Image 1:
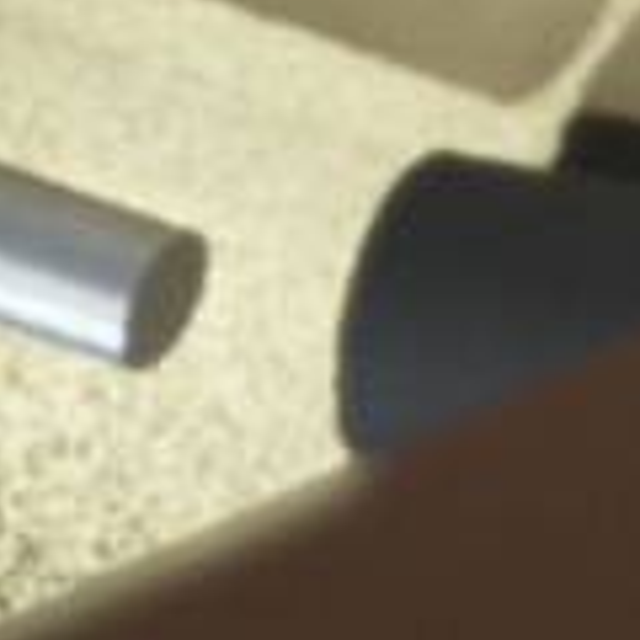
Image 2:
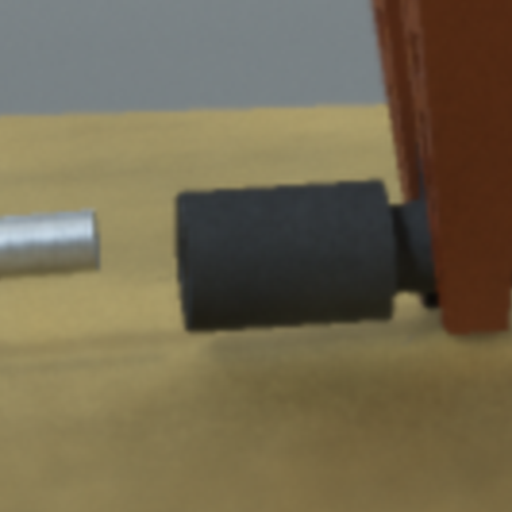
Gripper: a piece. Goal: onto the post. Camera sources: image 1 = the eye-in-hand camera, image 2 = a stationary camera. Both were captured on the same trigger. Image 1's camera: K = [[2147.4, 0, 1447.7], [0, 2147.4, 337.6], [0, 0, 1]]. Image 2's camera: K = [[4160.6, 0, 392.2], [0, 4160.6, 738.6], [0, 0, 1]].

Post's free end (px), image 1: [166, 301]
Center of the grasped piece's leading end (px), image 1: [407, 311]
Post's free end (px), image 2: [96, 240]
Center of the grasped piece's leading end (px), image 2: [181, 263]
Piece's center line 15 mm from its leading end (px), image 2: [327, 253]
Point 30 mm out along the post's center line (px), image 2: [391, 218]
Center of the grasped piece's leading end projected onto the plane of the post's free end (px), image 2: [101, 269]
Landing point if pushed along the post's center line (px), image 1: [214, 243]
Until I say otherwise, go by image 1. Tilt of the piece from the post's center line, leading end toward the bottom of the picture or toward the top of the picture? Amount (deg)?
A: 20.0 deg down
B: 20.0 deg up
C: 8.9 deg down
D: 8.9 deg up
C
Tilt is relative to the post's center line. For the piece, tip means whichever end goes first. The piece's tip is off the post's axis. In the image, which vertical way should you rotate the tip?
Up
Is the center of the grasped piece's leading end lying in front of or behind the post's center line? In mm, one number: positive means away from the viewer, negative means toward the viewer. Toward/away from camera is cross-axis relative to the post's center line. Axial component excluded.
1.9
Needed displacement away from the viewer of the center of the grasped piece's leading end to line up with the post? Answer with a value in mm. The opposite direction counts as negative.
-1.9
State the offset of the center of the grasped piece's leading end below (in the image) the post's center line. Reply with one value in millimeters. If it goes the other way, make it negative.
-2.9
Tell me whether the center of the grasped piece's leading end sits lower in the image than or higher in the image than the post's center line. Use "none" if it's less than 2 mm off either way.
Higher
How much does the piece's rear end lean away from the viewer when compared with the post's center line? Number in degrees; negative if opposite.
-3.2
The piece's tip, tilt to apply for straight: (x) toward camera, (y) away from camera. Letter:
x
